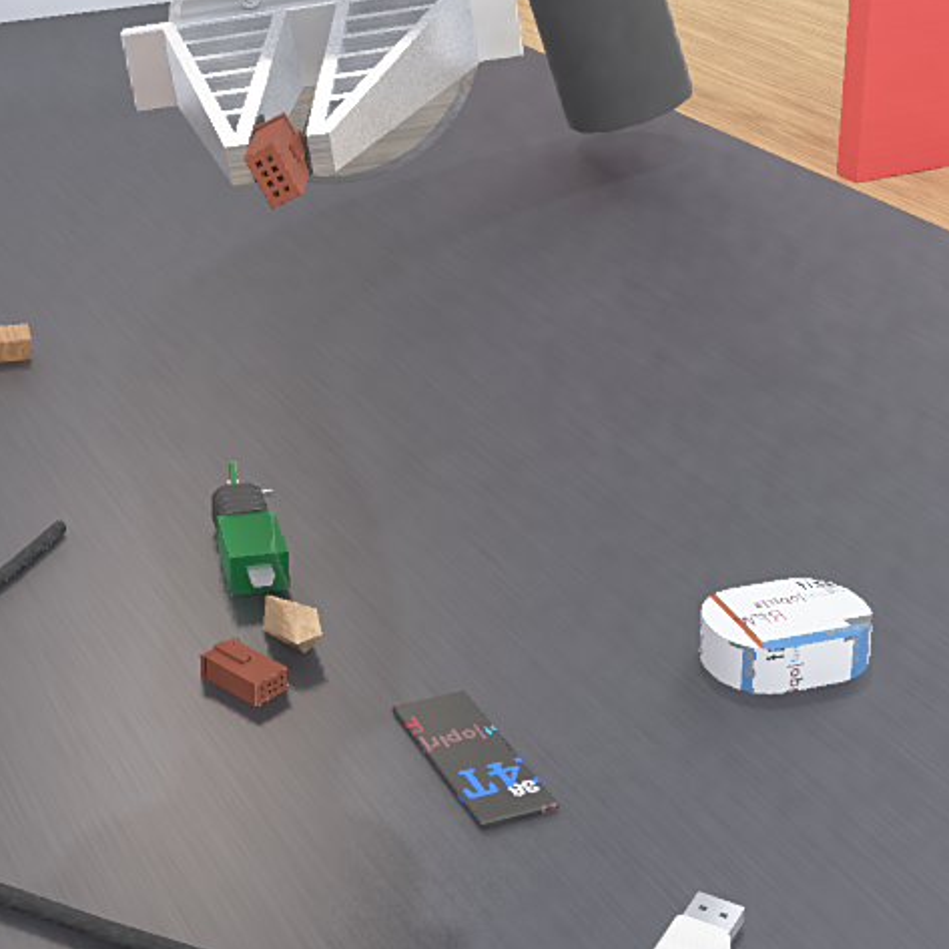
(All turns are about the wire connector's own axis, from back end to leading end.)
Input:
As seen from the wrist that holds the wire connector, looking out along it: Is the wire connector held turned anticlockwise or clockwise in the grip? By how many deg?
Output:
19 degrees clockwise
